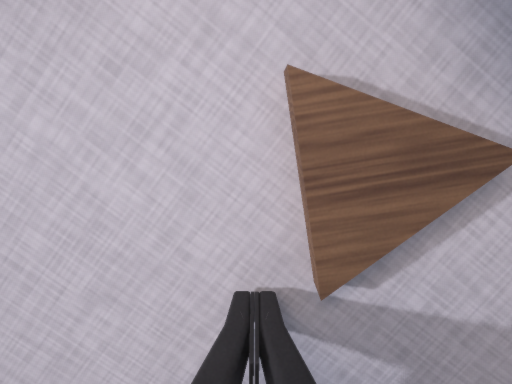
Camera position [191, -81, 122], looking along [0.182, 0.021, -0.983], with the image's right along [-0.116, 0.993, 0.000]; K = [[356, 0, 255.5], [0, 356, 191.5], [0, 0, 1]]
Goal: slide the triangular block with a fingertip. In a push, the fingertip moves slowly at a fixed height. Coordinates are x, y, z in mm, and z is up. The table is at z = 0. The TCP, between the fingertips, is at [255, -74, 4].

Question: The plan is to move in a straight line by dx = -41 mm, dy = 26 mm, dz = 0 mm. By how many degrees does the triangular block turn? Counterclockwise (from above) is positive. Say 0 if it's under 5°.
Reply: 22

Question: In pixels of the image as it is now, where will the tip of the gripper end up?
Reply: [344, 204]

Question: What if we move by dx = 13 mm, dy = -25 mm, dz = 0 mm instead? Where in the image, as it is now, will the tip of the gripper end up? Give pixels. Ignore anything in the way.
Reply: [181, 332]
